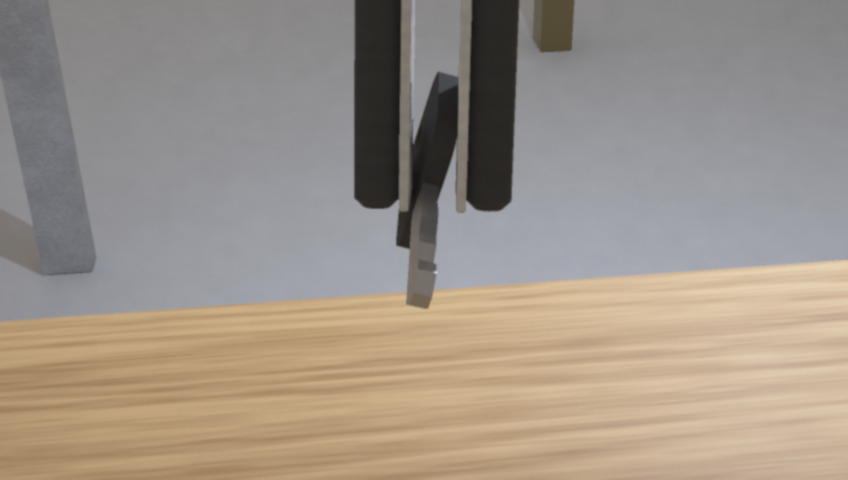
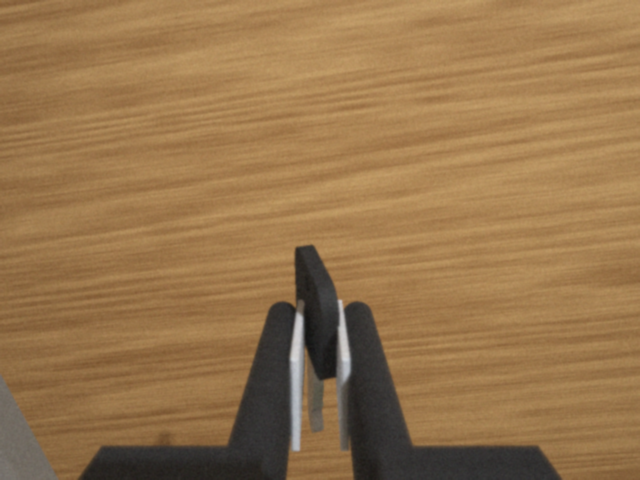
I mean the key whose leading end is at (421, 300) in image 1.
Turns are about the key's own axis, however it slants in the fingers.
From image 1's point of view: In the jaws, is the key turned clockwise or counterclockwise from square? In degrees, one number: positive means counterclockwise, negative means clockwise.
-15.3
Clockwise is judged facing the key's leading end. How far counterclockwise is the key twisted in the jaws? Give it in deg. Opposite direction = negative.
-15.3
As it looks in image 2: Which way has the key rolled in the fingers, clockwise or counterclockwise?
Counterclockwise
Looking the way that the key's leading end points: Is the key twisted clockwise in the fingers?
No
